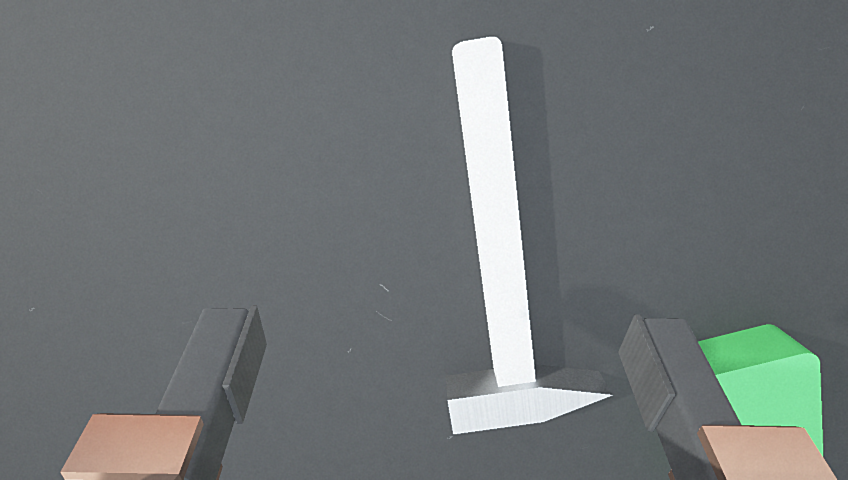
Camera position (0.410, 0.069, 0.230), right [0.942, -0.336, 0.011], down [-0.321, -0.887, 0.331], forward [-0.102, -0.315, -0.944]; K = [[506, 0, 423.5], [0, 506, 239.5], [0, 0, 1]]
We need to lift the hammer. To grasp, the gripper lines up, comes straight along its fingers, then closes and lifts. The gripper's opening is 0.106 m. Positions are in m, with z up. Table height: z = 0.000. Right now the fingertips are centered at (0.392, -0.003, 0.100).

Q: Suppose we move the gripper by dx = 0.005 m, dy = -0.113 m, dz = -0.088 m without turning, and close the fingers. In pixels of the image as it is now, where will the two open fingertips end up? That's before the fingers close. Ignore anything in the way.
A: (414, 419) and (615, 423)

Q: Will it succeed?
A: No

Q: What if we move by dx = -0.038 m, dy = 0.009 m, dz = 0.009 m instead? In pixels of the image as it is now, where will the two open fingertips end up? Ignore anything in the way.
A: (113, 356) and (498, 364)

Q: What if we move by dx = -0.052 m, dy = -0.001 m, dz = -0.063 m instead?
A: (194, 291) and (447, 297)
